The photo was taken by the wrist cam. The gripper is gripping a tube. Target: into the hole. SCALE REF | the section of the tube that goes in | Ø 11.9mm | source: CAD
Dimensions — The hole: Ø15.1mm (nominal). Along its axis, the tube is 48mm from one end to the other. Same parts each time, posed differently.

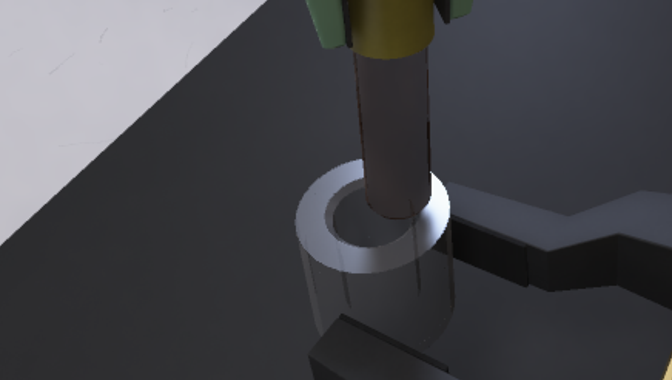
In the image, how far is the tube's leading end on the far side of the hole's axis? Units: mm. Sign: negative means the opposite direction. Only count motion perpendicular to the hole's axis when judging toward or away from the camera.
-0.8
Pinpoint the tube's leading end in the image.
(399, 197)

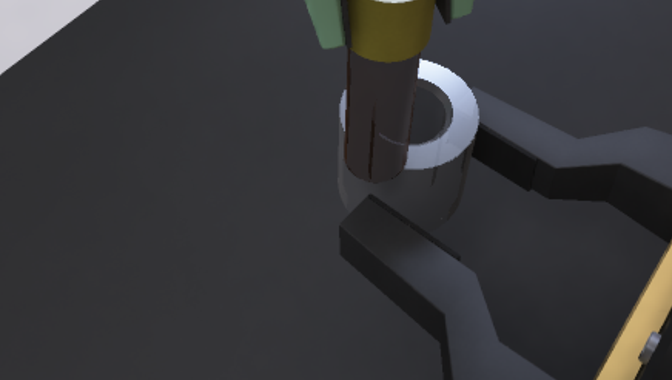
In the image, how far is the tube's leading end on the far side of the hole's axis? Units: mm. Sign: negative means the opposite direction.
-12.5
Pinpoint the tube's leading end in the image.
(375, 158)

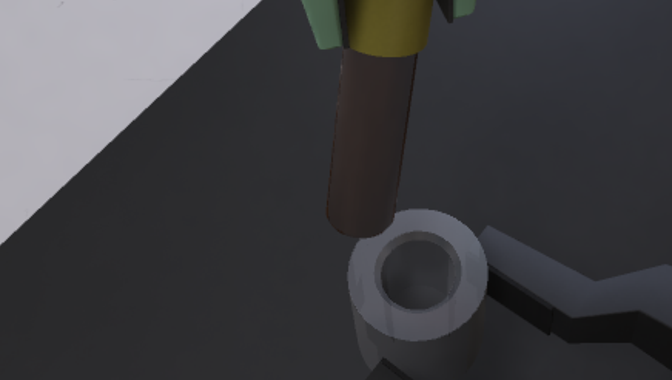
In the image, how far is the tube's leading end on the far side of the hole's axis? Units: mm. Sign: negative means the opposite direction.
-2.8
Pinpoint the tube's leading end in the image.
(359, 217)
